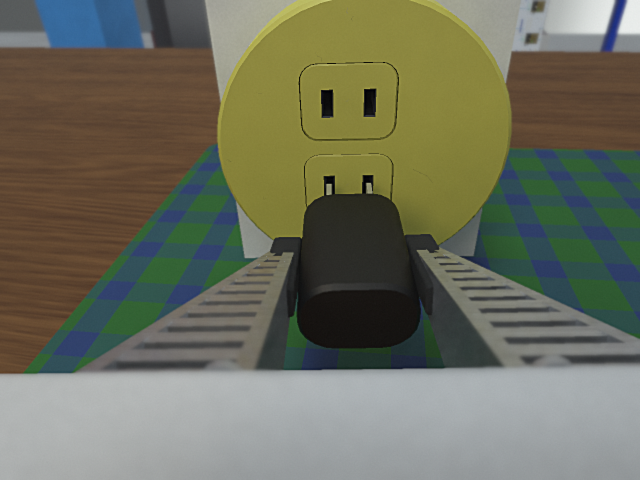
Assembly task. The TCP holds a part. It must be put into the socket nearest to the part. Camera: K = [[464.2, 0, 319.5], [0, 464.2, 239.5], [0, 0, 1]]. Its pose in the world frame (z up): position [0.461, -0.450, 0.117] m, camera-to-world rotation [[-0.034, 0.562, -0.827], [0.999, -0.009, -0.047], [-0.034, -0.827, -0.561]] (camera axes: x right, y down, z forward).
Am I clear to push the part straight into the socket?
Yes. It's lined up and straight, so push it straight in.
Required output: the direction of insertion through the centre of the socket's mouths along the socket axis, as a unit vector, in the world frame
[-1.00, 0.00, 0.00]
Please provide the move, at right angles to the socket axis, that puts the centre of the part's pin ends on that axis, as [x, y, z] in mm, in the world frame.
[0.0, 0.0, -0.3]
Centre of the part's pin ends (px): (348, 191)
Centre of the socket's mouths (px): (348, 186)
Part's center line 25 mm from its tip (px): (352, 235)
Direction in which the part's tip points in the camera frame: [0.01, -0.58, 0.82]
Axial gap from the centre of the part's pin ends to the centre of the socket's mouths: 4.0 mm
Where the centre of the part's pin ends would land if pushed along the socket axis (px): (348, 186)
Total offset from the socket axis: 0.3 mm
